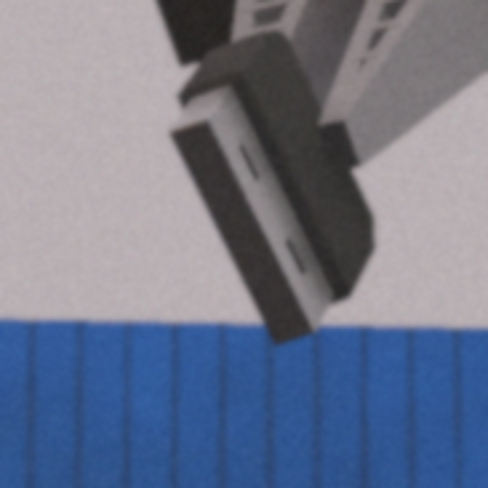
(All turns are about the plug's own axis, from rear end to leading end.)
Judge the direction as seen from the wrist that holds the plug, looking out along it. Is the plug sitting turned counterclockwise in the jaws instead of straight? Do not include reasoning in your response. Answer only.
no
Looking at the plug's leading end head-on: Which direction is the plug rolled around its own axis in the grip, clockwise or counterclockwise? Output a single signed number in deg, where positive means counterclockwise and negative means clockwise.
6
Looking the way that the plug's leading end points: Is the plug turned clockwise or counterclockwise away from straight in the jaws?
clockwise
